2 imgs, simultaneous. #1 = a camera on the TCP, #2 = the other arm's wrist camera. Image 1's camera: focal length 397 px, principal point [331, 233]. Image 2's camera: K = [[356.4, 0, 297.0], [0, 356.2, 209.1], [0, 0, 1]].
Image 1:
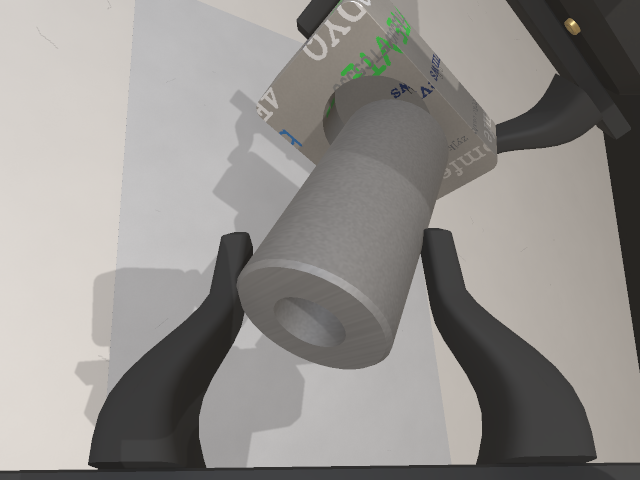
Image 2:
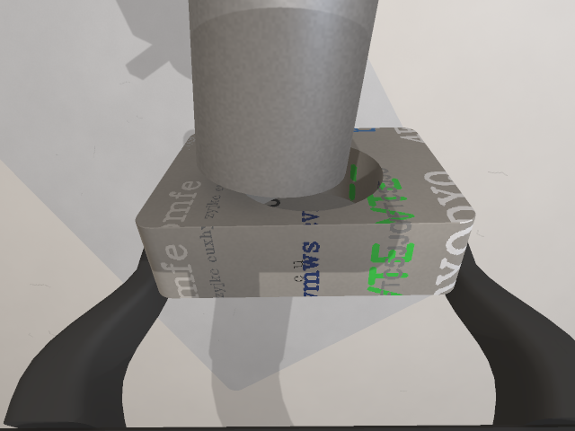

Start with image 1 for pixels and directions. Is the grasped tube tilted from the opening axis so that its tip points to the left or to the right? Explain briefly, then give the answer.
Tip at [393, 151]
50 mm back along its center line: [343, 252]
If it were straight, that would be at [365, 265]
The difference has a component of 24.8 px to the left
At about 3.95 px/mm, that's 24.8 / 3.95 = 6.3 mm
Its rear end leans asin(6.3 / 50) = 7° that way, so its tip points to the right
So: right
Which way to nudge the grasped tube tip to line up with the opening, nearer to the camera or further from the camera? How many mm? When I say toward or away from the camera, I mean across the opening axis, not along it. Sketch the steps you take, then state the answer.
Image 1: tip at [393, 151], opening at [375, 128]
Image 2: tip at [272, 160], opening at [309, 170]
Let g be the gap along the axis, d the offset away from image 1's camera, and s the offset to the right in image 1
s ≈ 7.6 mm
In image 1 it looks 5.4 mm out along the axis: 0.55 g + 0.83 d - 0.04 s = 5.4
In image 2 it looks 2.5 mm out along the axis: 0.89 g + 0.38 d - 0.26 s = 2.5
Solving: g = 2.9 mm, d = 4.9 mm
So: nearer, 4.9 mm
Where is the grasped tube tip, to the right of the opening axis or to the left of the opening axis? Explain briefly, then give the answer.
Tip at [393, 151], opening at [375, 128]
Gap along the axis ≈ 3.0 mm
Pushed straight in, it lands at [394, 146]
Its miss has a component of 22.6 px to the right
Scale that way ≈ 2.96 px/mm
Offset = 22.6 / 2.96 = 7.6 mm
So: right
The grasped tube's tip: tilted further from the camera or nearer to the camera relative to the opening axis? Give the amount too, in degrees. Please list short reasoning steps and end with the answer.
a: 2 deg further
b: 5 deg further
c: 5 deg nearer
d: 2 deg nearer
If it were straight, the grasped tube would be seen about 36° from end-on
It's seen about 34° from end-on
Its rear end leans 36 - 34 = 2° nearer to the camera, so its tip points further from the camera
So: a
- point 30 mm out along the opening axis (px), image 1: [357, 186]
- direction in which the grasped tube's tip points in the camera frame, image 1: [0.36, -0.65, 0.67]
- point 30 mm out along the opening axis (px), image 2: [308, 40]
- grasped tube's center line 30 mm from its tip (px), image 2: [282, 25]
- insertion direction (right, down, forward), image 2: [0.02, 0.83, 0.55]
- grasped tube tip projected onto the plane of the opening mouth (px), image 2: [273, 171]
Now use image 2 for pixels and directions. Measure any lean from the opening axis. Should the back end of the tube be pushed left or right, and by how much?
Left, 7°
